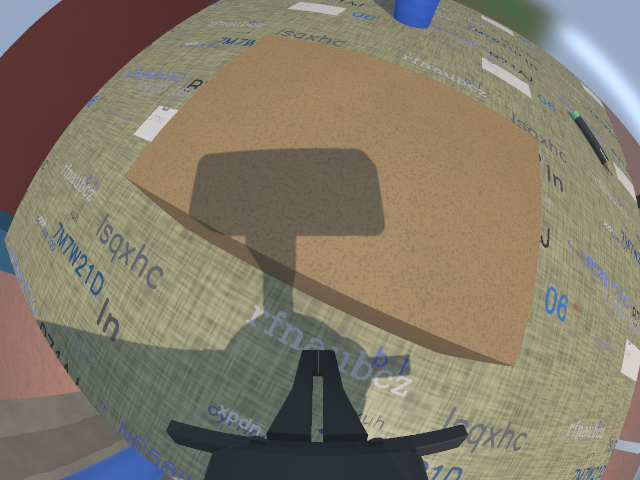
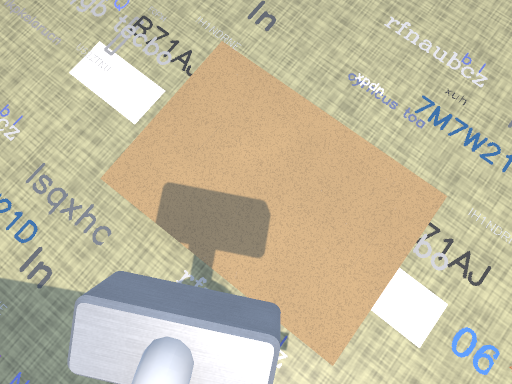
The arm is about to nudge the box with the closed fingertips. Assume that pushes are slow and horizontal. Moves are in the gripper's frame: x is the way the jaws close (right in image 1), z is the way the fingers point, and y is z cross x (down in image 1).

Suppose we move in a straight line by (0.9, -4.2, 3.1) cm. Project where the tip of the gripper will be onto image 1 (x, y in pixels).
(338, 248)

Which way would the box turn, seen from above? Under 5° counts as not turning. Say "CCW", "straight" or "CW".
straight
